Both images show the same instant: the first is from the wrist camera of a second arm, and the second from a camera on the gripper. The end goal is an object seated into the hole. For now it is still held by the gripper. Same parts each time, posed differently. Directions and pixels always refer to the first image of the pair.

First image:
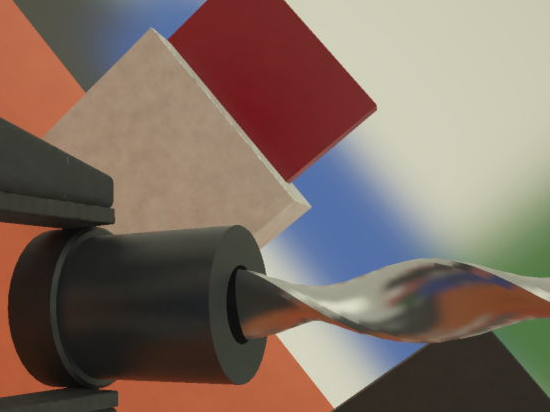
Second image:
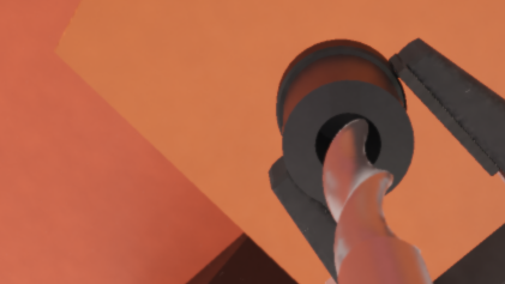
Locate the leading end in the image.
[243, 304]
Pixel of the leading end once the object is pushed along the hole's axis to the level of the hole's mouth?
[242, 304]

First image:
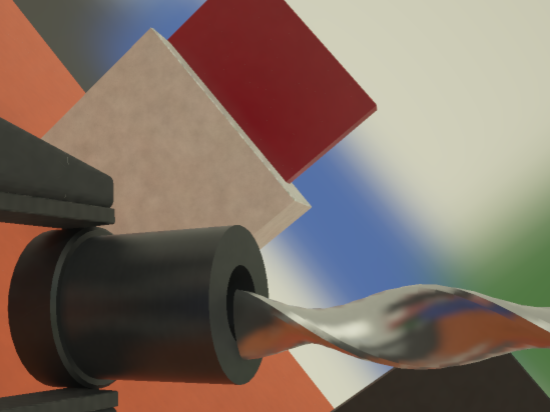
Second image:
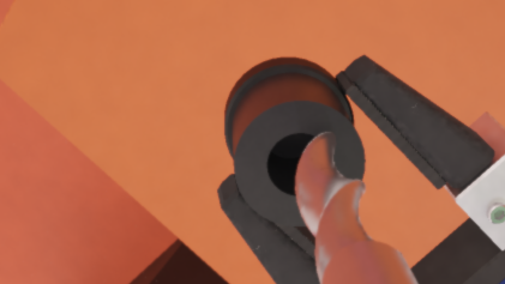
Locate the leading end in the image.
[241, 325]
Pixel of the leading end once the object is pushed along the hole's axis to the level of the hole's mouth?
[239, 325]

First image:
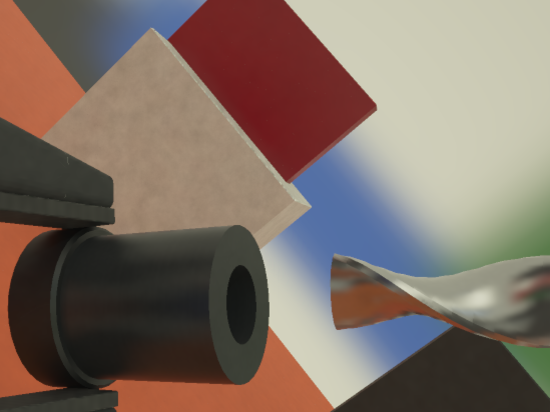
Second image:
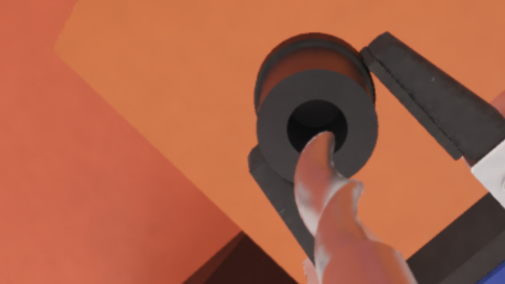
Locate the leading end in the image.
[336, 292]
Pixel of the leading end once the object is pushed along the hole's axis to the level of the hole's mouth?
[240, 294]
